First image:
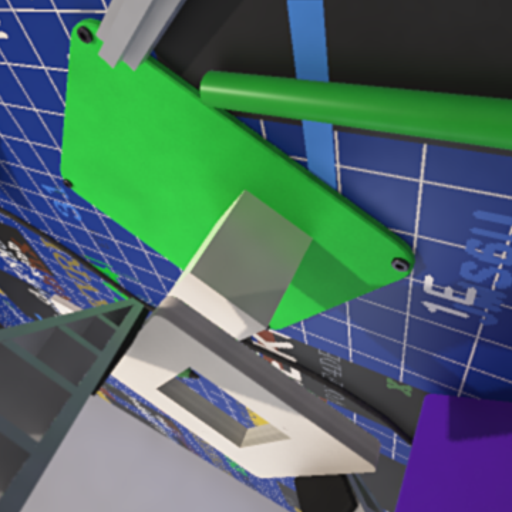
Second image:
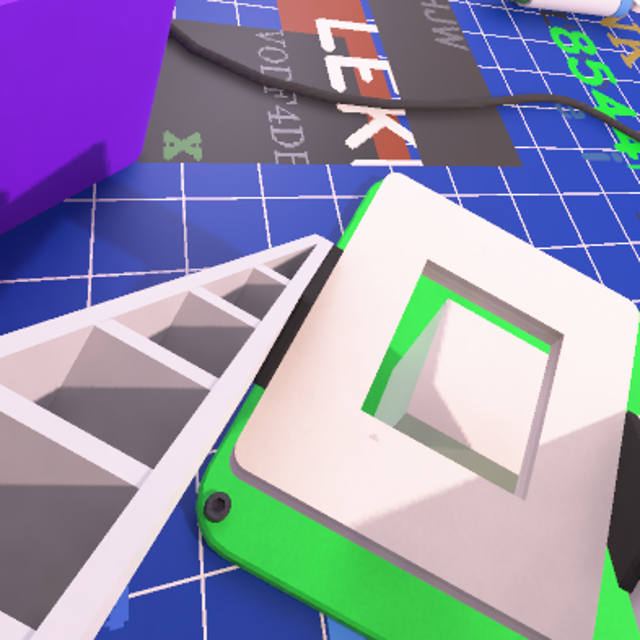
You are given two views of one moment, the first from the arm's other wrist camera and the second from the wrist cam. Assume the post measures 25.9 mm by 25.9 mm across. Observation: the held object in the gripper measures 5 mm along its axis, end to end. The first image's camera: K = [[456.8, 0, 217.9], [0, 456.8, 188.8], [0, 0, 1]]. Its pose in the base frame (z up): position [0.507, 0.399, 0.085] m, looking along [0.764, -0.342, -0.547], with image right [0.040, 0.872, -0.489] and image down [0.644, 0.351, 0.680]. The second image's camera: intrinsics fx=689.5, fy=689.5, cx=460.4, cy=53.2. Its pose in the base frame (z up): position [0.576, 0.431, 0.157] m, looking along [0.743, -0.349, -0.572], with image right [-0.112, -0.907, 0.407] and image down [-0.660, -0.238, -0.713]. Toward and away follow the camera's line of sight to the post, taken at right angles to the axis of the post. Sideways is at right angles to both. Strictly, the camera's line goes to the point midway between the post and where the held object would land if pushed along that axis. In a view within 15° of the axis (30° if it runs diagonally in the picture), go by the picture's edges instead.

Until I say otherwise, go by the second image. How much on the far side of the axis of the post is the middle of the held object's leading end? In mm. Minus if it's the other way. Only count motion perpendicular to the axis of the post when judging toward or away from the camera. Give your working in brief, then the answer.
The second image: leading end at (459, 380), post at (486, 383)
The first image: leading end at (226, 391), post at (212, 310)
Let g be the gap along the axis, d the offset away from the second image's camera, and s the offset to the right in the second image
s ≈ -3.6 mm
In the second image it looks -2.9 mm out along the axis: 0.59 g + 0.81 d + 0.02 s = -2.9
In the first image it looks 14.2 mm out along the axis: 0.94 g + 0.29 d - 0.19 s = 14.2
Solving: g = 19.9 mm, d = -18.0 mm
Answer: -18.0

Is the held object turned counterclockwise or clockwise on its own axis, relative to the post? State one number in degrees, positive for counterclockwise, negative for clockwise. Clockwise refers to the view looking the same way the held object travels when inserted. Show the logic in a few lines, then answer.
Across its leading end, its midline runs from (316, 300) to (603, 459)
Matched to the post, that would run from (316, 300) to (603, 459)
So it's rolled about 0°
Answer: 0

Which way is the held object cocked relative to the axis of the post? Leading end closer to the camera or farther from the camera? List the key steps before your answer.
Leading end at (459, 380)
10 mm back along its center line: (483, 357)
If it were straight, that would be at (486, 351)
The difference has a component of 5.8 px closer to the camera
At about 5.42 px/mm, that's 5.8 / 5.42 = 1.1 mm
Its back end leans asin(1.1 / 10) = 6° that way, so its leading end points farther from the camera
Answer: farther
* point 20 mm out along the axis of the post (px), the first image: (176, 371)
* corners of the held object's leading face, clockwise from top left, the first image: (170, 291), (387, 444), (265, 459), (115, 354)
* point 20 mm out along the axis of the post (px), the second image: (534, 334)
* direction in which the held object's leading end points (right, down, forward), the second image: [-0.36, 0.66, 0.66]
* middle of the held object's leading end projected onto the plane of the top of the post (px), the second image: (413, 430)
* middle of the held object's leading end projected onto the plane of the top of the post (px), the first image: (262, 321)
